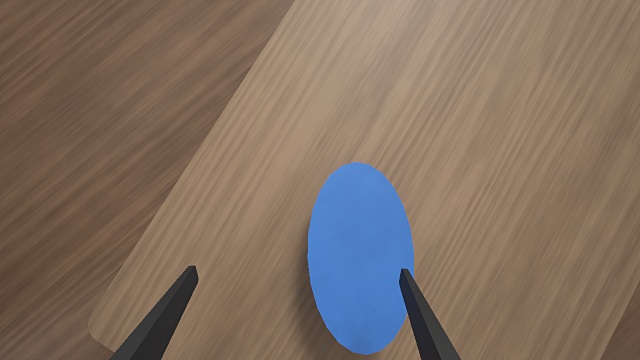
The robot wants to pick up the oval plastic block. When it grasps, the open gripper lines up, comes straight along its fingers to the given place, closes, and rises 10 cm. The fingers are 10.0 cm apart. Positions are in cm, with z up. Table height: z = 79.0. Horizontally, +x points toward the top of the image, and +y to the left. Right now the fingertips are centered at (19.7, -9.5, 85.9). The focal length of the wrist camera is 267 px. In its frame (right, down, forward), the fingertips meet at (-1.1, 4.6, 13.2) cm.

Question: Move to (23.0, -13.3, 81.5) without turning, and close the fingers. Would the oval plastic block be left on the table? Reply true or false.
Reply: false

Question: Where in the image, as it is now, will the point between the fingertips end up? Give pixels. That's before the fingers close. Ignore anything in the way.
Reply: (359, 204)
